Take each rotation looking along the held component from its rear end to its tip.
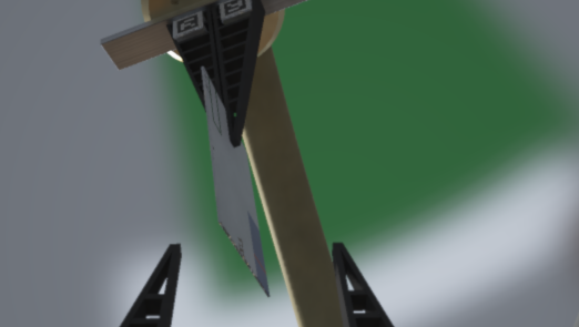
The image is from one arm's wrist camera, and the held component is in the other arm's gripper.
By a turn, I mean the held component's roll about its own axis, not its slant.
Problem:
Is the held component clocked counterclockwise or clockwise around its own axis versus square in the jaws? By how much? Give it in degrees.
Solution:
counterclockwise, 3 degrees
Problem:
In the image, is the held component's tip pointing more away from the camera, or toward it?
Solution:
toward
